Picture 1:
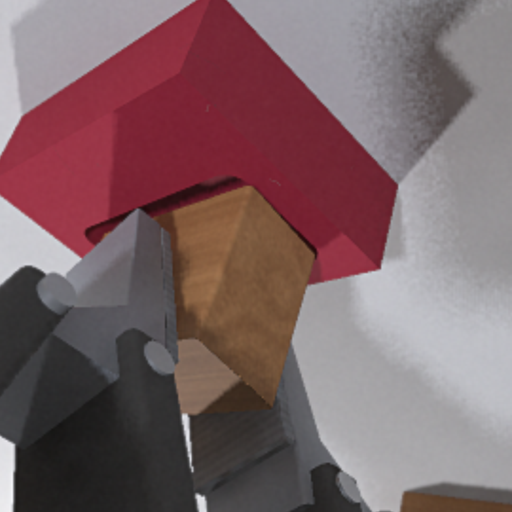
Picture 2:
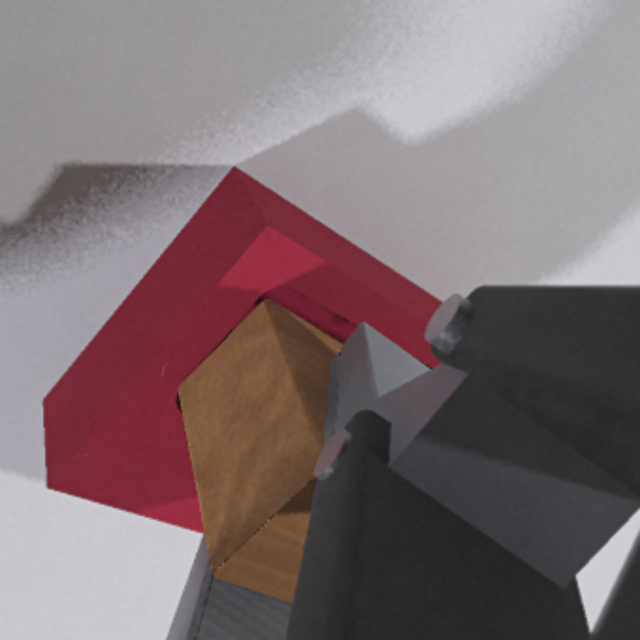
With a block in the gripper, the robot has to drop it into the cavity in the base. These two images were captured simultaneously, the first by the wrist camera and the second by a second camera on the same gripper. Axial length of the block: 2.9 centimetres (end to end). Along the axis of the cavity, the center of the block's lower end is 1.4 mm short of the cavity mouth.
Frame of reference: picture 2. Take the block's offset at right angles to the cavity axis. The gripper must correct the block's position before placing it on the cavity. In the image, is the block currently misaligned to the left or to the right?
To the left
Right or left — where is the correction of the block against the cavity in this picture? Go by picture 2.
Right
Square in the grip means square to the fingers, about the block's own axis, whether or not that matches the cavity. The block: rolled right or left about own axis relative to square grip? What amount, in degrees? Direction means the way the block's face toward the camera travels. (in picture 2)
Right, 6°
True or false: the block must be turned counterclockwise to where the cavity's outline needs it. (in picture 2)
True
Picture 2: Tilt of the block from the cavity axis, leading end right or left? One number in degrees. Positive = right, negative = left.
3
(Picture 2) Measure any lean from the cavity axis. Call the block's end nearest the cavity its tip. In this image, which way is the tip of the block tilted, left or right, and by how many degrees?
Right, 3 degrees
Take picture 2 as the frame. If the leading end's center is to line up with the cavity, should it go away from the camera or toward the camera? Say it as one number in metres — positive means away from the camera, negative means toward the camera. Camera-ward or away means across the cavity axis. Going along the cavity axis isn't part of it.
0.003
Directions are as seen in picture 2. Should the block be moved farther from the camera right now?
Yes
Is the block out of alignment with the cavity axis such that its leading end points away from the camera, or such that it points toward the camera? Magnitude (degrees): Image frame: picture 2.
0°
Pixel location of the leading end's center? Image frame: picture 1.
[202, 245]
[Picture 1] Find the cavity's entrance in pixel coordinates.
[192, 243]
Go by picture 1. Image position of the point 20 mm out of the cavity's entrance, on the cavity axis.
[158, 338]
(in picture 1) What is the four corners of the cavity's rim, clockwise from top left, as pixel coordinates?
[76, 231], [233, 169], [327, 258], [161, 298]
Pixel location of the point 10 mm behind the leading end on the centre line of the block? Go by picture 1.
[185, 290]
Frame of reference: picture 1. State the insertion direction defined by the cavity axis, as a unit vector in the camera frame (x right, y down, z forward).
[0.36, -0.82, 0.45]
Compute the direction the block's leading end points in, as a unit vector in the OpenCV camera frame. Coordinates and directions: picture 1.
[0.38, -0.78, 0.49]
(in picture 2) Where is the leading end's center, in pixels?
[308, 392]
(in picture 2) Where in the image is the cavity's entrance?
[322, 392]
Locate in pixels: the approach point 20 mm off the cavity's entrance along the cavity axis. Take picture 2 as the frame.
[373, 496]
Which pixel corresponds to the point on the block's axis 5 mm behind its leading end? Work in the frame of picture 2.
[317, 417]
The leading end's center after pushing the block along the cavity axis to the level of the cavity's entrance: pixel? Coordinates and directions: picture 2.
[305, 386]
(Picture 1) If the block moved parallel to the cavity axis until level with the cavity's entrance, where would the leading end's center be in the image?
[204, 238]
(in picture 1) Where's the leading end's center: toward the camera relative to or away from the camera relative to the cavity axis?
Toward
